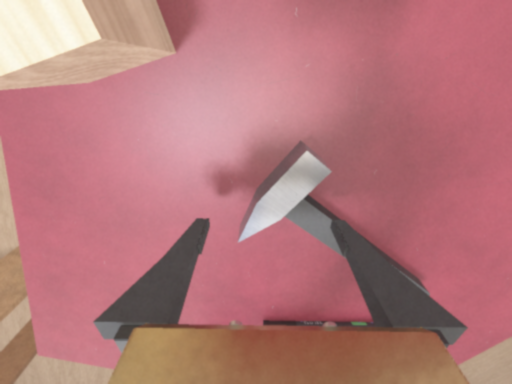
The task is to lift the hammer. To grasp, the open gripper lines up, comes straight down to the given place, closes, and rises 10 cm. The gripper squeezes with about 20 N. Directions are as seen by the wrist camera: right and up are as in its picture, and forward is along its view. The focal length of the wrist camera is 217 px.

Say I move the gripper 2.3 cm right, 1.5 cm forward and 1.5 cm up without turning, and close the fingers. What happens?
It's held firmly, and lifts cleanly.

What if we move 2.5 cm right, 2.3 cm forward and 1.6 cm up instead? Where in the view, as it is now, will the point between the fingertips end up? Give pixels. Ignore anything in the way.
(299, 198)

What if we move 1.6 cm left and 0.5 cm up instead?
(247, 215)

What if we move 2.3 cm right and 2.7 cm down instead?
(302, 259)
